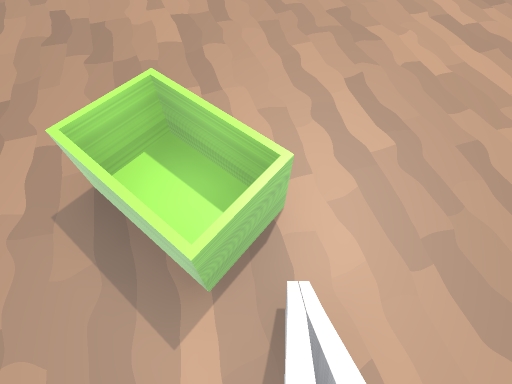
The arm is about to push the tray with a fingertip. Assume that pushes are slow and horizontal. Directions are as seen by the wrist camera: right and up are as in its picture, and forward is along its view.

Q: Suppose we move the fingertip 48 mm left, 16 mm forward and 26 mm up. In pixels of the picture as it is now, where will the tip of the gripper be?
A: [193, 236]

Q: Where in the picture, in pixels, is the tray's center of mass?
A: [180, 178]

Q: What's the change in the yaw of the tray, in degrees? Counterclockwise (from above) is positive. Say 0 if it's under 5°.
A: -11

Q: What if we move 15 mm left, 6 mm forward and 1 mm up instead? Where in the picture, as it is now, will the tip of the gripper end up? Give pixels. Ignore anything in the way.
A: [261, 292]

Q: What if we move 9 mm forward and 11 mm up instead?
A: [294, 268]

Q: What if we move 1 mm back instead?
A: [297, 301]

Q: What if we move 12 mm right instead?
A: [325, 300]
